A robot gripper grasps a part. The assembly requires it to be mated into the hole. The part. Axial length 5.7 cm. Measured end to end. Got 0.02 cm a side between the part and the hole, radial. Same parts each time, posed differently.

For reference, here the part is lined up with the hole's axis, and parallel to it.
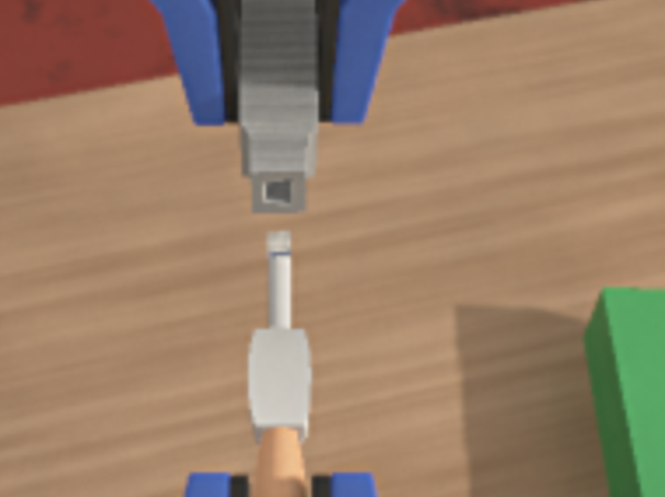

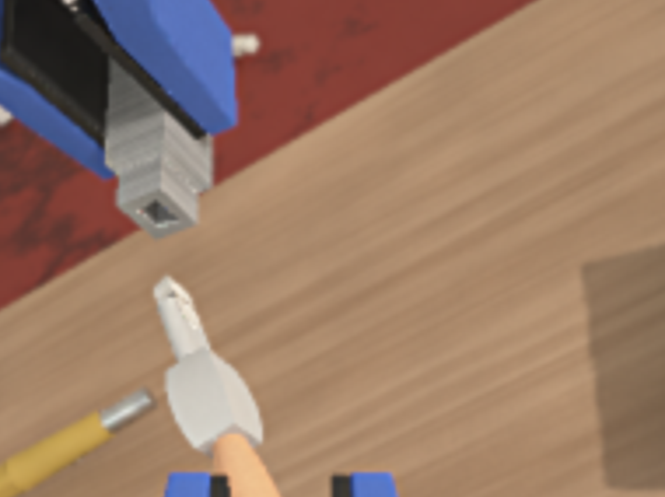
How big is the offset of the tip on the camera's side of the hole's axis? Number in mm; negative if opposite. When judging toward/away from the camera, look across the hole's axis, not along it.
0
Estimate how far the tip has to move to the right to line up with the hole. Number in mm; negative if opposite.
-2
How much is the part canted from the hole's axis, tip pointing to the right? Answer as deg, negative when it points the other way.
-17
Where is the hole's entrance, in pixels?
(158, 215)

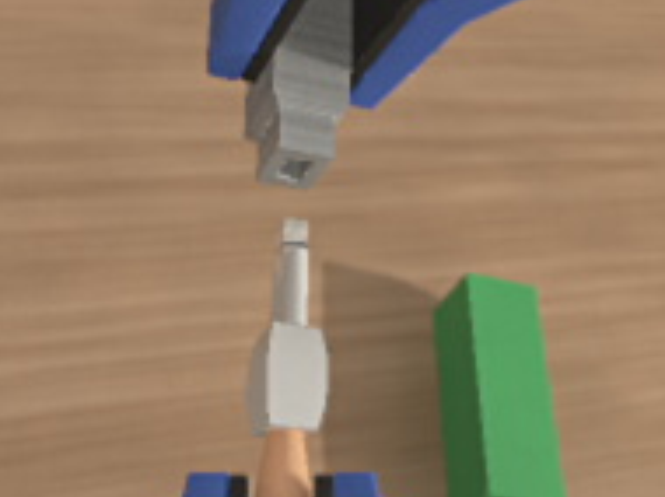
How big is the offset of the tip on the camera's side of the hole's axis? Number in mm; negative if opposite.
0
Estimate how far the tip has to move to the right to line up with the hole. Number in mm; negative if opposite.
0
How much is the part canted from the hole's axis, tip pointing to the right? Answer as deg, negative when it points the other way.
0
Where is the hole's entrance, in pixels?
(293, 170)

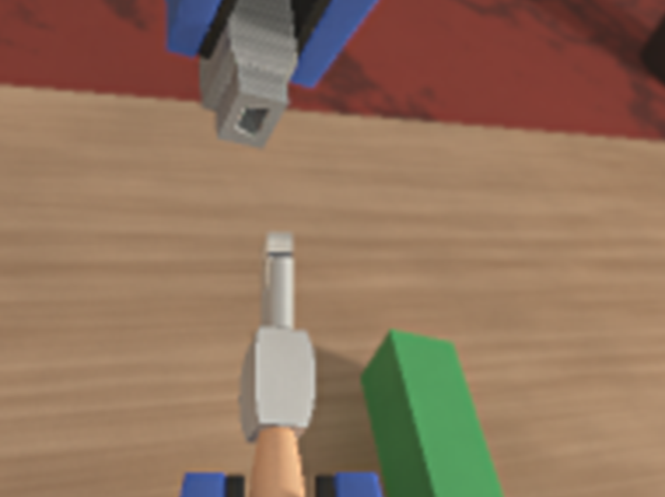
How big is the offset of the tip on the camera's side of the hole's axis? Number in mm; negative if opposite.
1
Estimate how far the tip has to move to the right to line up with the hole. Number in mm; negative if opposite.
-2
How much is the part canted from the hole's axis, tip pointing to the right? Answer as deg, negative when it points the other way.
5
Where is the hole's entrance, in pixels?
(251, 121)

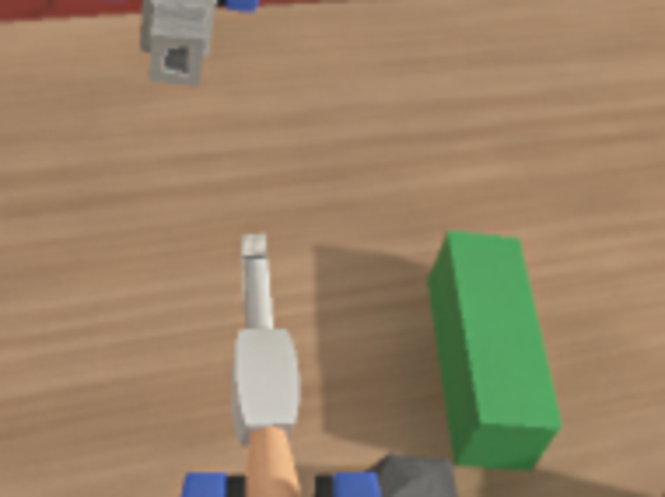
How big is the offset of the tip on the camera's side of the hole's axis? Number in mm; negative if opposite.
0
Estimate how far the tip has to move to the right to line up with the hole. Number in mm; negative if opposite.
-10
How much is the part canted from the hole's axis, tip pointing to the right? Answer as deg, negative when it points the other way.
-3
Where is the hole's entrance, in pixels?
(176, 61)

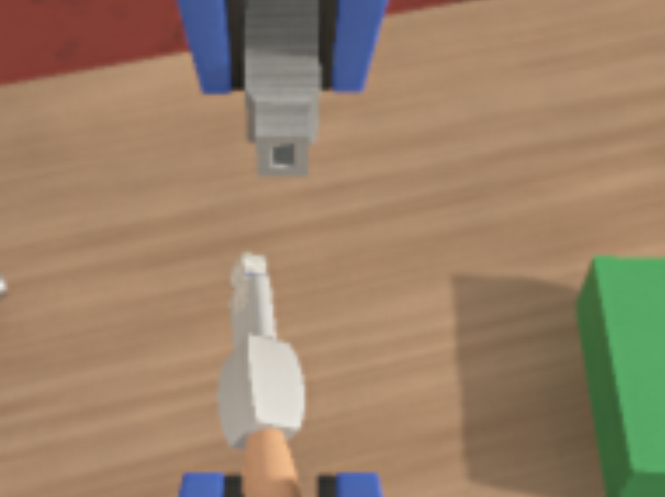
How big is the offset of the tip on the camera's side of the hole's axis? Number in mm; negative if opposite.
-1
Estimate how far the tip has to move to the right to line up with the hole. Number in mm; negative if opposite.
5
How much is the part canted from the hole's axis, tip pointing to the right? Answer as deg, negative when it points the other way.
-6
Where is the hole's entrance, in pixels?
(282, 156)

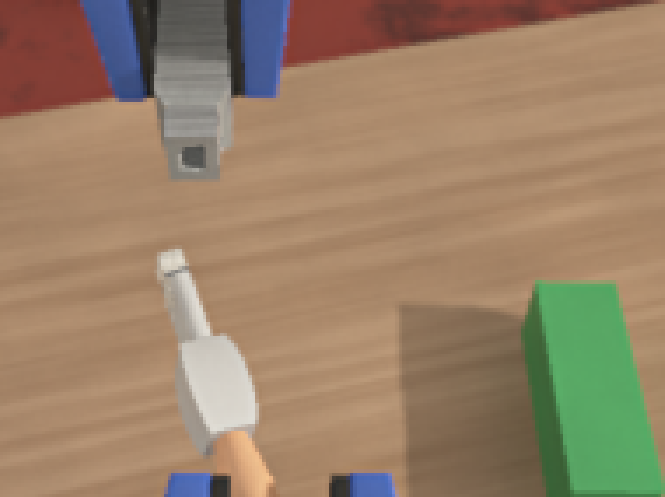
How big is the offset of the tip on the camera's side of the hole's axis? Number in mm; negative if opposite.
1
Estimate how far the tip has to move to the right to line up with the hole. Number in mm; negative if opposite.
3
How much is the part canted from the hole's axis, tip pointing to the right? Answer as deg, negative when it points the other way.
-18
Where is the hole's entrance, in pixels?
(193, 159)

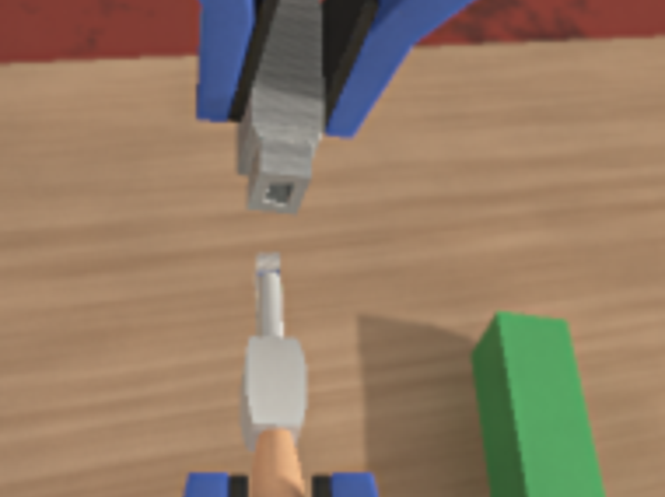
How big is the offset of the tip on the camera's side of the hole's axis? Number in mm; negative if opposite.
2
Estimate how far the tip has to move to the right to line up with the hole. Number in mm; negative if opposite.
2
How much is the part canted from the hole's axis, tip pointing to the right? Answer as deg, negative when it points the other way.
-2
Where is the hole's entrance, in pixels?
(278, 194)
